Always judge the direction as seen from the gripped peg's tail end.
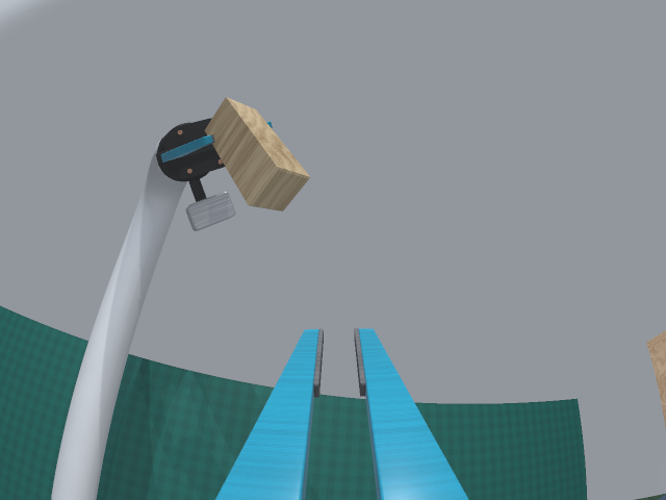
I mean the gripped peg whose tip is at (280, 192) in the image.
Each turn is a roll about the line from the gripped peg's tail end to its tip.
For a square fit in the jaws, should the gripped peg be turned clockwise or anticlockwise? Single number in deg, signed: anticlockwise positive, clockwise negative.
-32

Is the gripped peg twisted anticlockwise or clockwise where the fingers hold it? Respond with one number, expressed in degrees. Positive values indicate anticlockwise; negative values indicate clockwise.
+32
